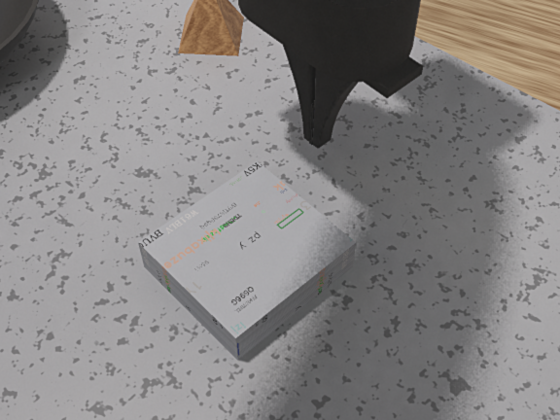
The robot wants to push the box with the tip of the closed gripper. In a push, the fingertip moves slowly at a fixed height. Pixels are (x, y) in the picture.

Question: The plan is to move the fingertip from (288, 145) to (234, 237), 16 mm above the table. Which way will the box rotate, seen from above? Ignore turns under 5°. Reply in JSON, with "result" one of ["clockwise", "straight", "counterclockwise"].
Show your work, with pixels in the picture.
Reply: In the picture, it goes mostly down.
The center of mass is at (247, 254). Projected to the push's height, it's at (247, 248).
The push's line passes left of the center of mass.
Pushing down, left of the center of mass, turns it counterclockwise.
Answer: {"result": "counterclockwise"}
